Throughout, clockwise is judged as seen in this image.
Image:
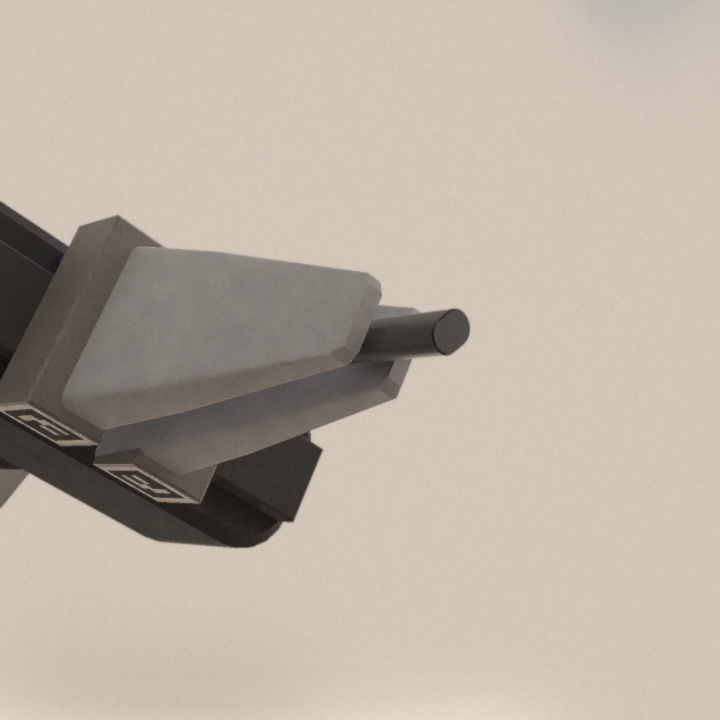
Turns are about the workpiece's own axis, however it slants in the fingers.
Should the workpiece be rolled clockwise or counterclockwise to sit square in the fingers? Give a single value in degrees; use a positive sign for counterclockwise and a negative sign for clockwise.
+28

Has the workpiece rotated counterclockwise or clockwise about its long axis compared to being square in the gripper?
Clockwise
